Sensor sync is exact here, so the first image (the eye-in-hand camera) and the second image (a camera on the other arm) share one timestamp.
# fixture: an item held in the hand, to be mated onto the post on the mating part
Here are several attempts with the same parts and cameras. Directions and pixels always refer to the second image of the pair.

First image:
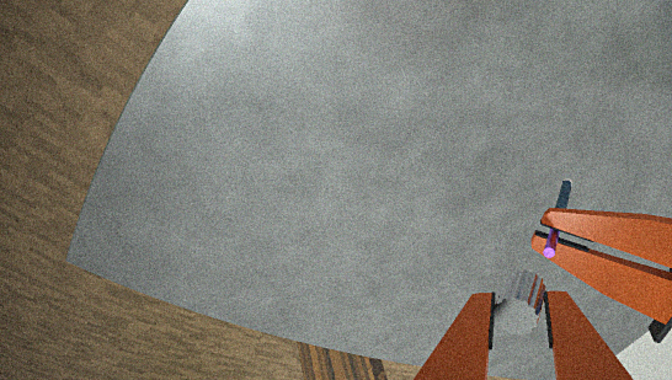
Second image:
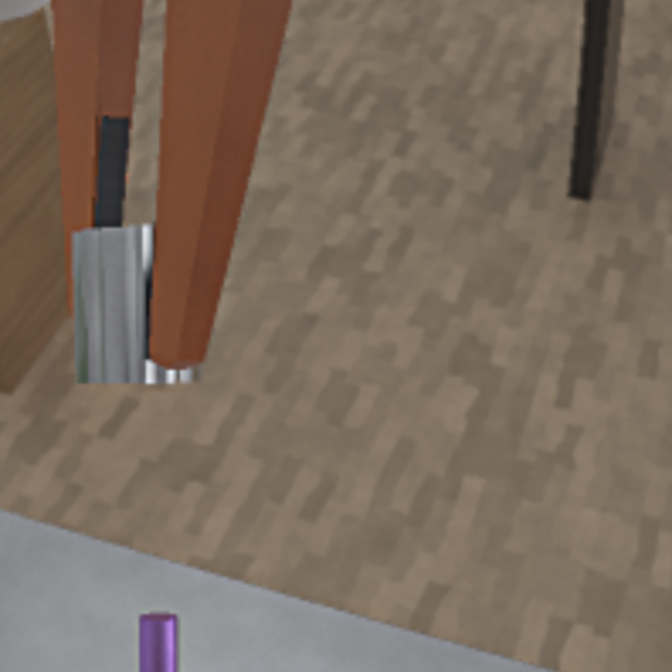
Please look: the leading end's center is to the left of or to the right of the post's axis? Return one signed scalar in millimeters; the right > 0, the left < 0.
-2.8
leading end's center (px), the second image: x=138, y=382
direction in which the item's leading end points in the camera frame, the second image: [0.02, 1.00, 0.09]

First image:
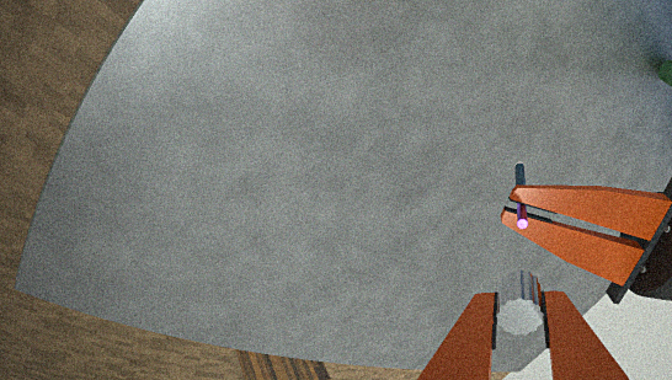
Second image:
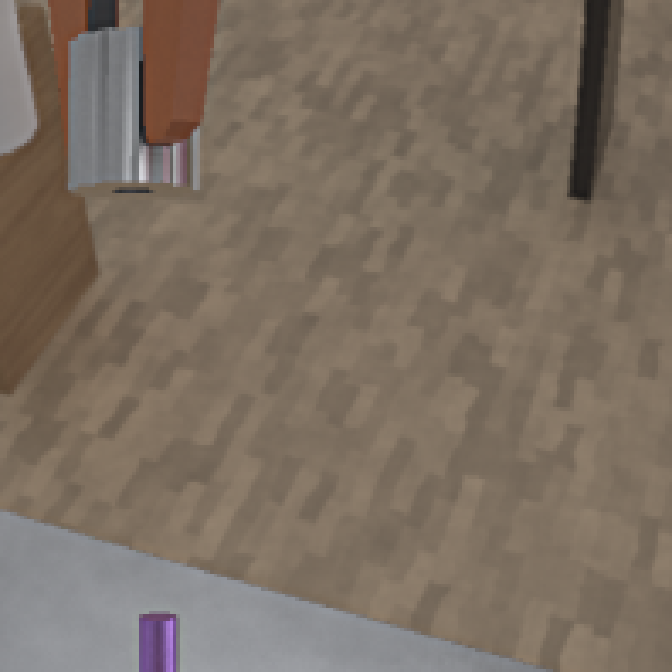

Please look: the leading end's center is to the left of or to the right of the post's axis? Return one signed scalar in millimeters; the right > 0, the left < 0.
-3.6
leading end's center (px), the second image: x=133, y=191
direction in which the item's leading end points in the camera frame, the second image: [0.00, 1.00, 0.08]

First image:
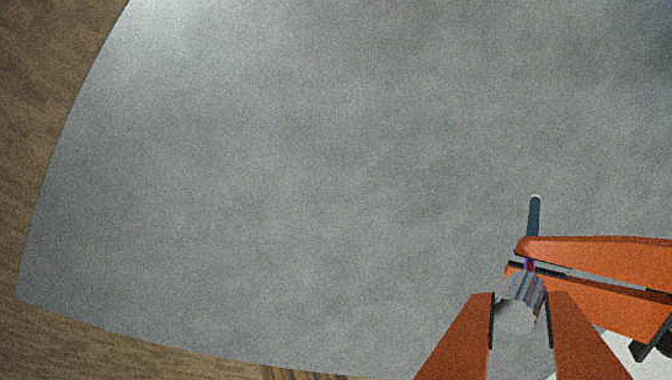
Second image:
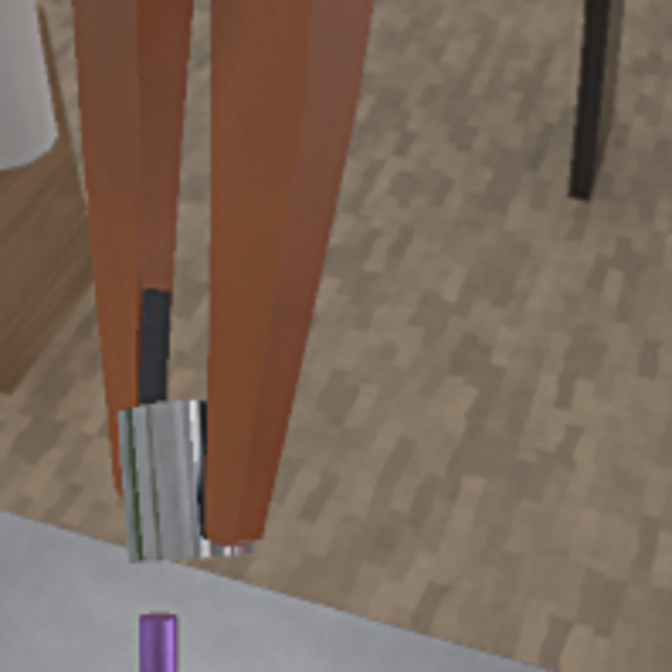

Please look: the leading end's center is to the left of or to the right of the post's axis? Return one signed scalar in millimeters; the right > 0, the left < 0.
4.6
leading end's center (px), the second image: x=192, y=558
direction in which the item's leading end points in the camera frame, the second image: [0.08, 0.99, -0.07]

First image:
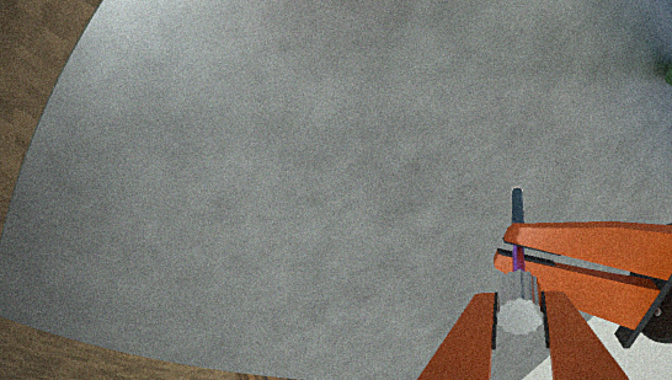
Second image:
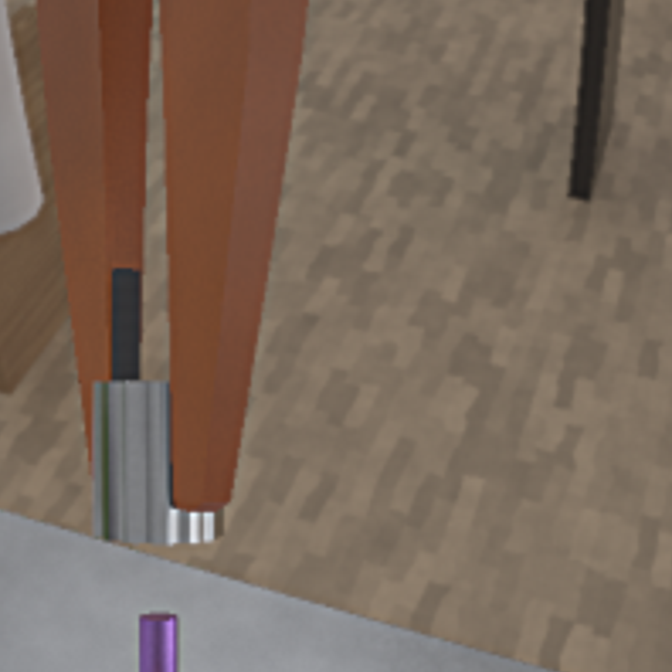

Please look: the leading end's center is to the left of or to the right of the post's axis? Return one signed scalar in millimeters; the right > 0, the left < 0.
0.0
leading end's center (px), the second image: x=159, y=535
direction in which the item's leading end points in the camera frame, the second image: [0.00, 1.00, 0.08]

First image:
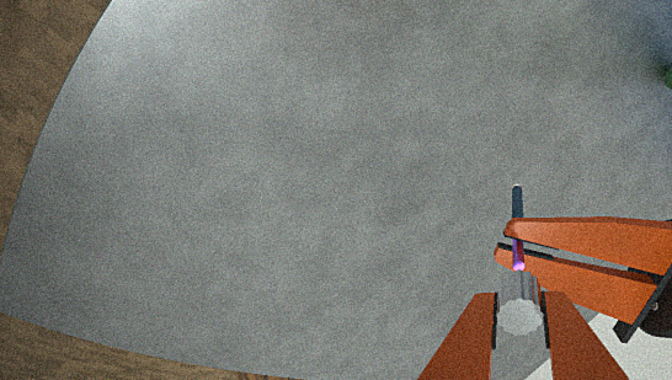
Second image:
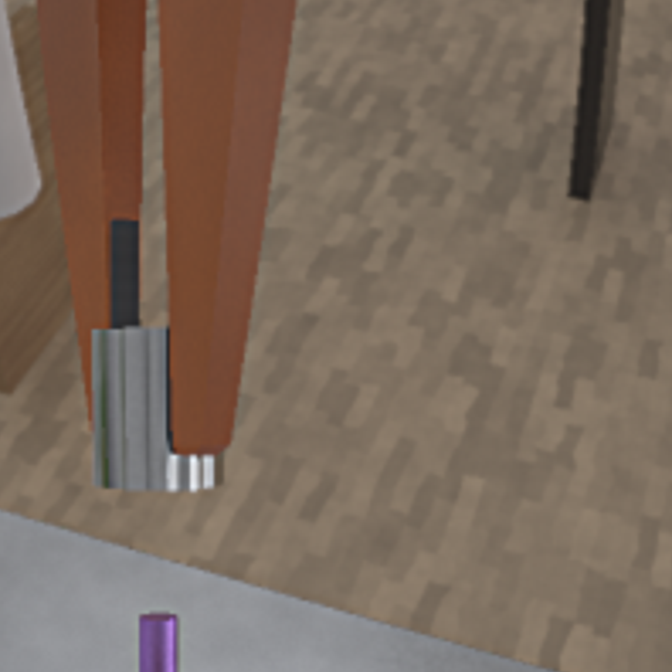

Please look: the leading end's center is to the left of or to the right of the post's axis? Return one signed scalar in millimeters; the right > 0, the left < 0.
0.0
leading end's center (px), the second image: x=158, y=484
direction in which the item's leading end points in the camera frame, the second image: [0.01, 1.00, 0.09]

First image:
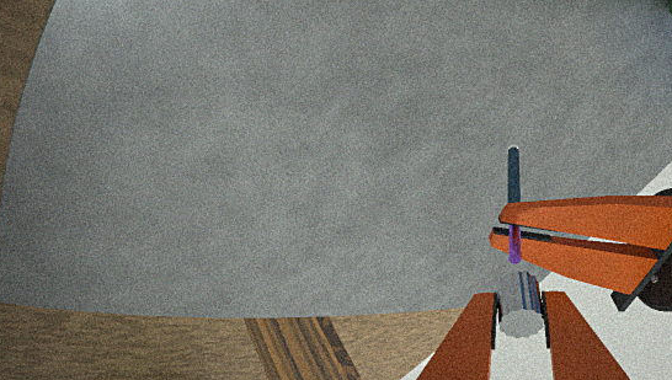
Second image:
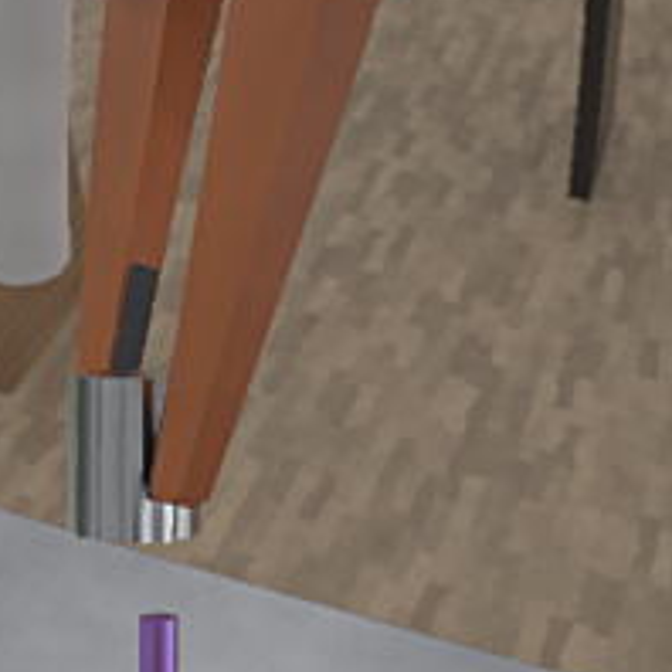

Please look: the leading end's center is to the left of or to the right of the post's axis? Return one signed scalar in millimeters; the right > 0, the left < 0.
-3.4
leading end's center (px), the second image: x=133, y=529
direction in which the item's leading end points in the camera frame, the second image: [-0.02, 0.99, 0.15]
